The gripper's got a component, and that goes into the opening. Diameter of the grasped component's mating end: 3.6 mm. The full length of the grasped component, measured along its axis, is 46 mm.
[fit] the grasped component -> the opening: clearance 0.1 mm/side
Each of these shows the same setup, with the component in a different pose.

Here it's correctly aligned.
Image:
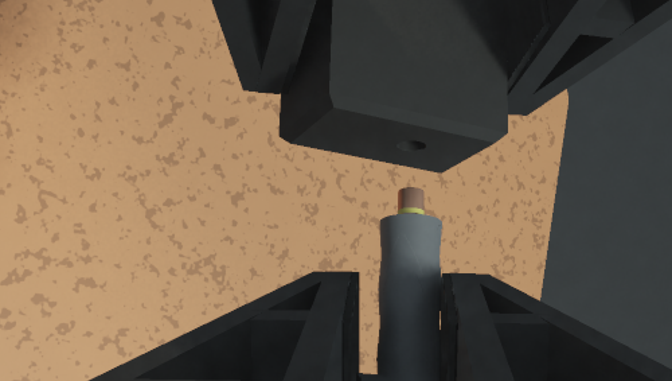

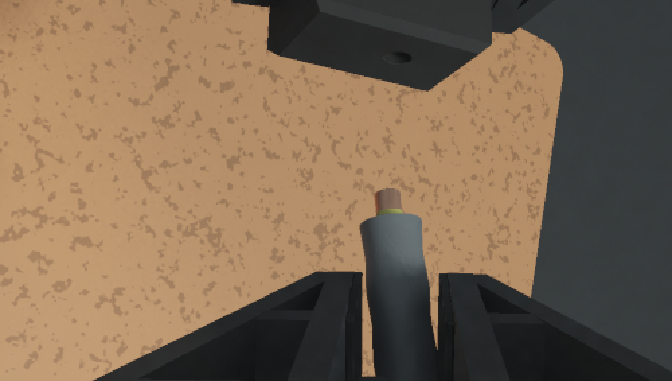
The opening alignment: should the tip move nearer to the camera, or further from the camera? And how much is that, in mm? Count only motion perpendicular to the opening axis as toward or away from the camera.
nearer, 1.5 mm
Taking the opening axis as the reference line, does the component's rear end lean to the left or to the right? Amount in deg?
right, 7 degrees
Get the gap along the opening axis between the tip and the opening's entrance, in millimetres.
19.6 mm
